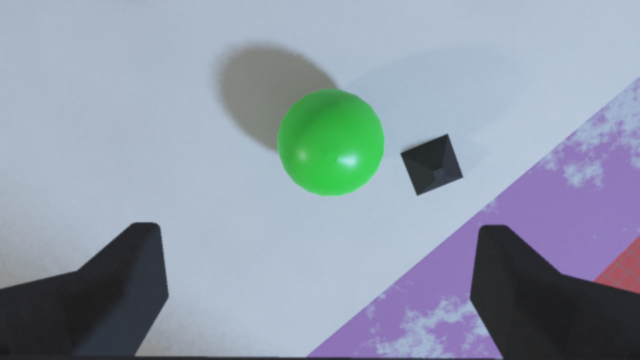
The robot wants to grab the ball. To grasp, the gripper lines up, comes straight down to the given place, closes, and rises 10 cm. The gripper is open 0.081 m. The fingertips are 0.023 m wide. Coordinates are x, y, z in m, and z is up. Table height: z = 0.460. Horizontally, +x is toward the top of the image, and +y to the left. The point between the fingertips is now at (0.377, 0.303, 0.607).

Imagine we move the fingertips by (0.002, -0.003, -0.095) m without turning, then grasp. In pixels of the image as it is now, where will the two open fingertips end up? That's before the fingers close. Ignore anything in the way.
(240, 156) and (413, 157)

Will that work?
No

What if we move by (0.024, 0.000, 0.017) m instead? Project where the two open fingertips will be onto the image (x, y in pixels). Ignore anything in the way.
(124, 202) and (514, 205)

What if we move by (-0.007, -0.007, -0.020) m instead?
(212, 251) and (472, 253)
